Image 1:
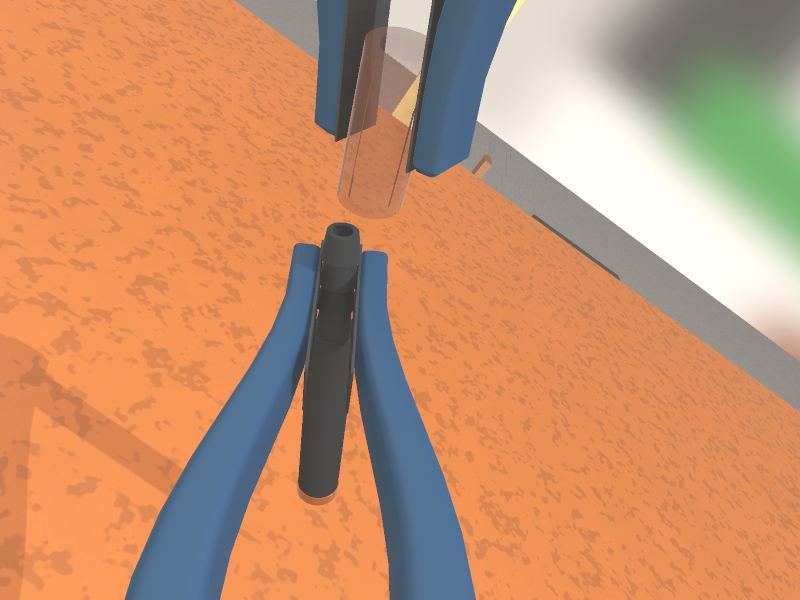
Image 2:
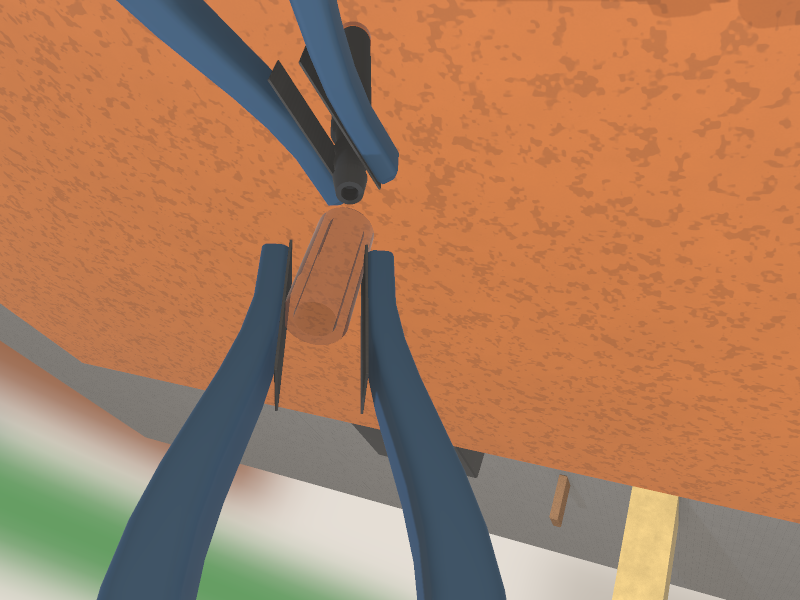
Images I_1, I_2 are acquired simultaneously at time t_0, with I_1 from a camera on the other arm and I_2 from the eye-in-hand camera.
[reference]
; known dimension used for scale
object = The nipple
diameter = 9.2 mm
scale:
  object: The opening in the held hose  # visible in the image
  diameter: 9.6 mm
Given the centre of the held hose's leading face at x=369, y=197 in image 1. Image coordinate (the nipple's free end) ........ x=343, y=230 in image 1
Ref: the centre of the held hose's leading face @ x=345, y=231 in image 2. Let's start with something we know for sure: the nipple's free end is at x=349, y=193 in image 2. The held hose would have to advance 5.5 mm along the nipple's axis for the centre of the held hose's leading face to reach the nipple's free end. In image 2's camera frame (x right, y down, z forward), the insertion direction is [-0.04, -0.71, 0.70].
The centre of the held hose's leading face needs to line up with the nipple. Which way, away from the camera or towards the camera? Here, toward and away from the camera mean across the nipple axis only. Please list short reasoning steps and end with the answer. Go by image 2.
Image 2: leading end at x=345, y=231, nipple at x=349, y=193
Image 1: leading end at x=369, y=197, nipple at x=343, y=230
Let g be the gap along the axis, d the offset away from image 2's camera, and s the offset to the right in image 2
s ≈ -0.7 mm
In image 2 it looks 9.9 mm out along the axis: 0.59 g + 0.81 d = 9.9
In image 1 it looks 8.1 mm out along the axis: 0.85 g + 0.44 d + 0.29 s = 8.1
Solving: g = 5.5 mm, d = 8.2 mm
So: towards
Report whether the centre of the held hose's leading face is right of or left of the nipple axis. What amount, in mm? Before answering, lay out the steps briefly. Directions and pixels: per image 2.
Leading end at x=345, y=231, nipple at x=349, y=193
Gap along the axis ≈ 5.5 mm
Pushed straight on, it lands at x=346, y=218
Its miss has a component of 2.8 px left
Scale that way ≈ 3.84 px/mm
Offset = 2.8 / 3.84 = 0.7 mm
So: 0.7 mm left
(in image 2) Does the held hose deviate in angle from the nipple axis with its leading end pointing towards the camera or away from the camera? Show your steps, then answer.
Leading end at x=345, y=231
30 mm back along its center line: x=321, y=301
If it were straight, that would be at x=343, y=315
The difference has a component of 10.9 px towards the camera
At about 3.07 px/mm, that's 10.9 / 3.07 = 3.6 mm
Its back end leans asin(3.6 / 30) = 7° that way, so its leading end points away from the camera
So: away
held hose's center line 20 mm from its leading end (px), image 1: x=387, y=121
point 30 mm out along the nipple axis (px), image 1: x=356, y=98
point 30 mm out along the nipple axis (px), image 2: x=347, y=272
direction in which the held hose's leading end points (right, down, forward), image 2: [0.12, -0.61, 0.79]
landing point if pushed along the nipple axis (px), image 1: x=367, y=218
